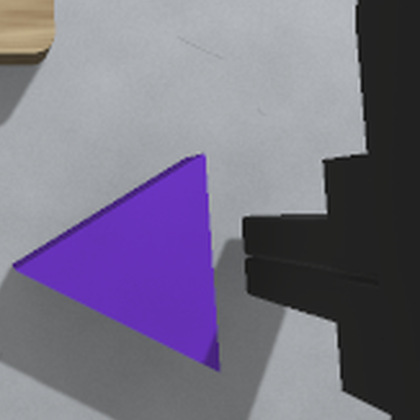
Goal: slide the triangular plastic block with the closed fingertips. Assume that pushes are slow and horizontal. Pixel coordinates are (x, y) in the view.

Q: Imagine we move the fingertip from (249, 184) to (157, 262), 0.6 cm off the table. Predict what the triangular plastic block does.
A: It slides along with almost no turn.
